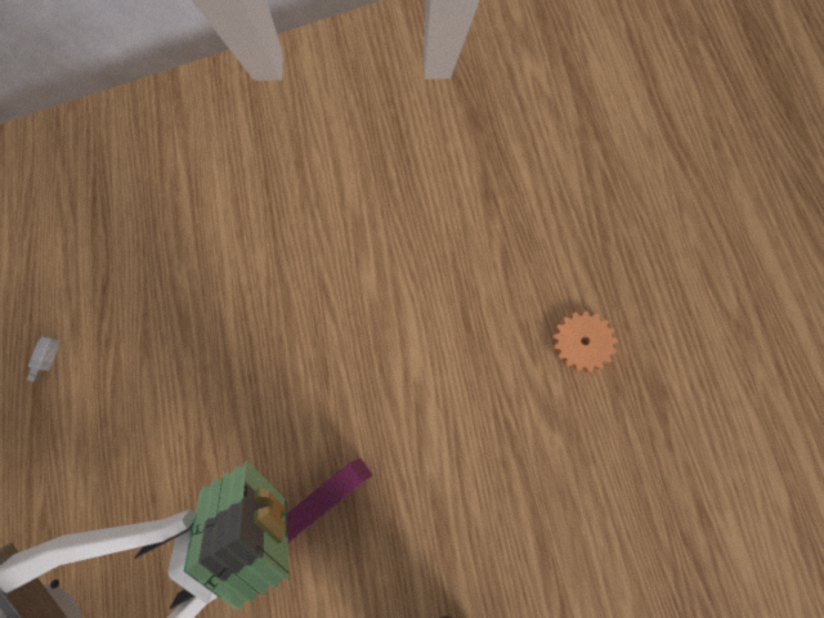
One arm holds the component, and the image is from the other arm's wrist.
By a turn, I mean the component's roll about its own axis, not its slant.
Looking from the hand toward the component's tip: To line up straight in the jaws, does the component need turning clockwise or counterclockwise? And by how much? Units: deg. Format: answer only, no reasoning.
19 degrees counterclockwise
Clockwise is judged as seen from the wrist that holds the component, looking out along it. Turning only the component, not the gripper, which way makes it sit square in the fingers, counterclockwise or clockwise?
counterclockwise
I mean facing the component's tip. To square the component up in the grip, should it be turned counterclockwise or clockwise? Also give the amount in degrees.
19 degrees clockwise
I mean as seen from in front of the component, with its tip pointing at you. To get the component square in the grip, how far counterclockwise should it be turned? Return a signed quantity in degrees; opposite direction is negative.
-19
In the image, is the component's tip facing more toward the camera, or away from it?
toward
